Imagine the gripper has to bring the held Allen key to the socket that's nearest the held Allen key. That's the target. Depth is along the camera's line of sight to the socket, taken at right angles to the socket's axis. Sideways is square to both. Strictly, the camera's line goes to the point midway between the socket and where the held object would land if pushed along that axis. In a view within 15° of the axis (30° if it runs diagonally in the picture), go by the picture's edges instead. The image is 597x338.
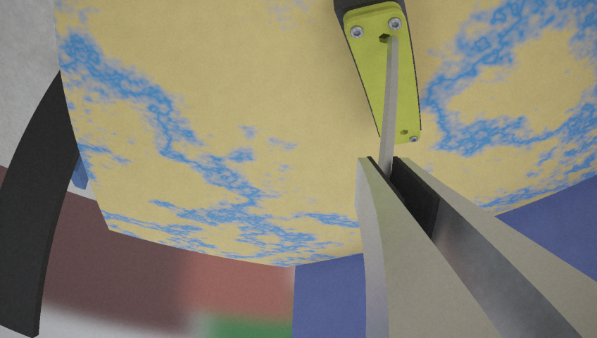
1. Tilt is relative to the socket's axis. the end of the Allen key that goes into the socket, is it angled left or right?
right
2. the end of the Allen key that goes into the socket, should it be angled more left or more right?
left
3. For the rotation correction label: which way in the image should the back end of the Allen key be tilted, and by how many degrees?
Right, 12°
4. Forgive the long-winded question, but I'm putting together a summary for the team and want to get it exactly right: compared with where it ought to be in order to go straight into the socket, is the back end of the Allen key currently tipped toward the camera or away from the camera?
Away
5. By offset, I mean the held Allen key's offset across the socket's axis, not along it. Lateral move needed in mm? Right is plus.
-3.8 mm
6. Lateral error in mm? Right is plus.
3.8 mm
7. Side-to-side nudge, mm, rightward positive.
-3.8 mm
